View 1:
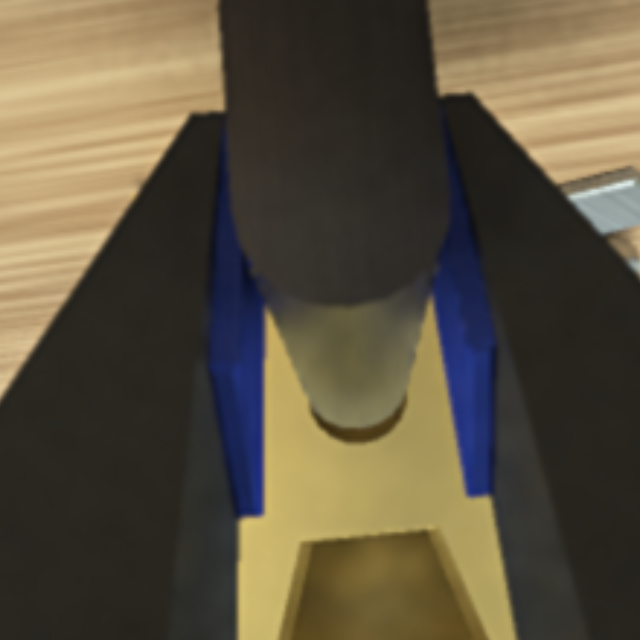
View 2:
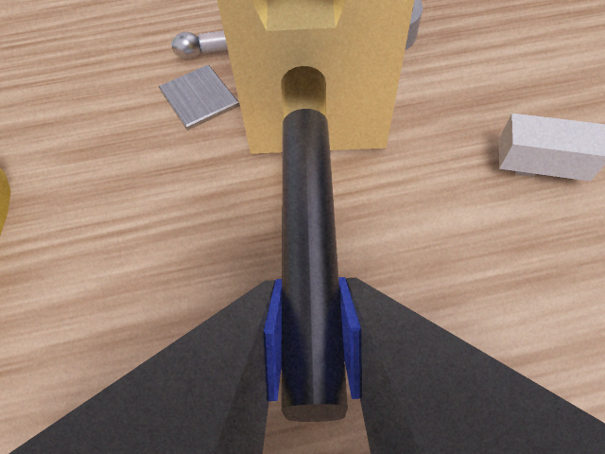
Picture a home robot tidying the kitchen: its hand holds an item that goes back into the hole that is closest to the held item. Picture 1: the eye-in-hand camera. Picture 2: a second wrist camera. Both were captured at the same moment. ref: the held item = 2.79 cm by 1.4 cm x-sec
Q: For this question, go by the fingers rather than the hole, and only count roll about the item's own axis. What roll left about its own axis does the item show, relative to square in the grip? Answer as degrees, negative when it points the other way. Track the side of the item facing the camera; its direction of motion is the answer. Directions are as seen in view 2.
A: 1
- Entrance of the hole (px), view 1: (353, 346)
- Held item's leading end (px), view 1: (350, 322)
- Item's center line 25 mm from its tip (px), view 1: (347, 282)
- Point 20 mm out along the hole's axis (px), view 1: (351, 321)
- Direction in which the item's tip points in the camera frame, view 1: [-0.03, 0.21, 0.98]
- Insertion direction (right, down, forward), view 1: [-0.03, 0.21, 0.98]
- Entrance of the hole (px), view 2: (304, 100)
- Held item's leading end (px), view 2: (305, 141)
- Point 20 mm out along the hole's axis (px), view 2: (305, 146)
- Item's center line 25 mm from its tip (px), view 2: (308, 206)
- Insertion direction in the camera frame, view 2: [-0.02, -0.86, 0.51]
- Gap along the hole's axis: 17.8 mm
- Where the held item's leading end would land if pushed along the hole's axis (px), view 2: (304, 101)
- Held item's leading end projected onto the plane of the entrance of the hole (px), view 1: (352, 345)
